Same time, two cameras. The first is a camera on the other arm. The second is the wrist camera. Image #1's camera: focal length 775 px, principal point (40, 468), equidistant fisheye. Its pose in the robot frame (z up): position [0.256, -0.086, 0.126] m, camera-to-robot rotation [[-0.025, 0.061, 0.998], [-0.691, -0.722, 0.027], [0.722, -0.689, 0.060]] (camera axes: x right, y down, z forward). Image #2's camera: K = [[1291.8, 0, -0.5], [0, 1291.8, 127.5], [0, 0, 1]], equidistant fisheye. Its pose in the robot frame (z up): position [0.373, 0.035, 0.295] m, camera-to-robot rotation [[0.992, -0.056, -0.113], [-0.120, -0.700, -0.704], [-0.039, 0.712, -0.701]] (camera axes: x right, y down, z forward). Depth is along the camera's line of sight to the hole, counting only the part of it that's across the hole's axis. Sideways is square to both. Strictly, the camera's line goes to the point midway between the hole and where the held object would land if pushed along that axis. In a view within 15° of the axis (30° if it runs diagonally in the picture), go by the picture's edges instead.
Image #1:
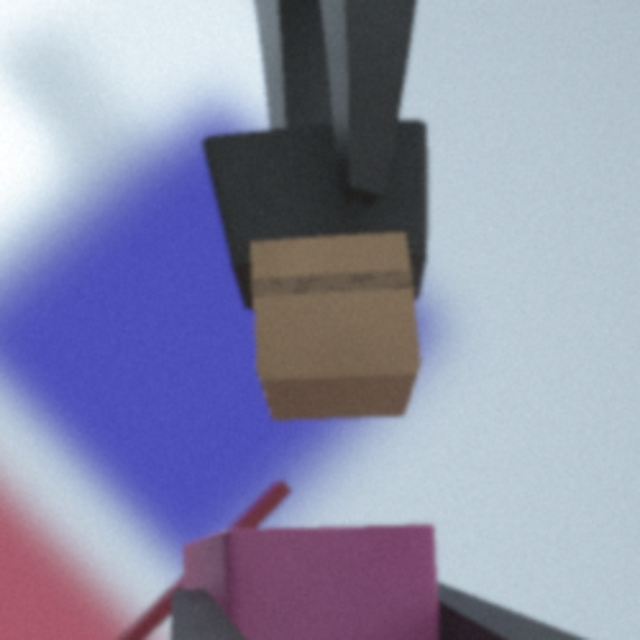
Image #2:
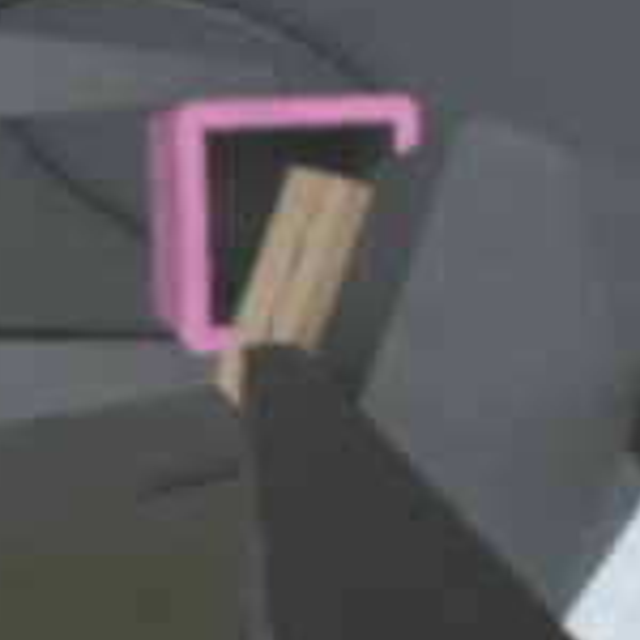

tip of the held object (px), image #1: (339, 399)
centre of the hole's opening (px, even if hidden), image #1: (300, 535)
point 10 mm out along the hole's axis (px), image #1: (297, 484)
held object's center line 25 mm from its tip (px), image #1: (331, 286)
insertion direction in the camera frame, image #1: [0.01, 0.99, -0.17]
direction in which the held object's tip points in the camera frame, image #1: [-0.05, 0.98, -0.19]
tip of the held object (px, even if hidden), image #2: (351, 306)
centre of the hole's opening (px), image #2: (303, 223)
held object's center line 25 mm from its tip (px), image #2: (409, 339)
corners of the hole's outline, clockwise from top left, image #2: (204, 129), (392, 121), (398, 313), (210, 325)
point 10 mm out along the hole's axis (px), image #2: (318, 226)
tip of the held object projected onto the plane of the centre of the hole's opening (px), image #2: (308, 287)
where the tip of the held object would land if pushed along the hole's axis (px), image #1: (348, 534)
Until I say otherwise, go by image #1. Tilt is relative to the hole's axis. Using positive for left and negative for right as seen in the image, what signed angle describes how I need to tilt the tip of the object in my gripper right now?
-2°
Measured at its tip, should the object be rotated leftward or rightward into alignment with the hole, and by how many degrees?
Rightward, 2°
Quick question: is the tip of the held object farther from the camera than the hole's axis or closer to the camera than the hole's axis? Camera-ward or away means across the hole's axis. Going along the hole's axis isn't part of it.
farther
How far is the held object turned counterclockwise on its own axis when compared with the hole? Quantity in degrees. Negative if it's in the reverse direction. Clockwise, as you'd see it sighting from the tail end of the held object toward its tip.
-22
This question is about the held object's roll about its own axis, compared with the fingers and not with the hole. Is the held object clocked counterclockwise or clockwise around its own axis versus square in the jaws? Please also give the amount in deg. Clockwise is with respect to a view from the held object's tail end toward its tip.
22 degrees clockwise
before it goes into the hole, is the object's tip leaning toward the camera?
yes
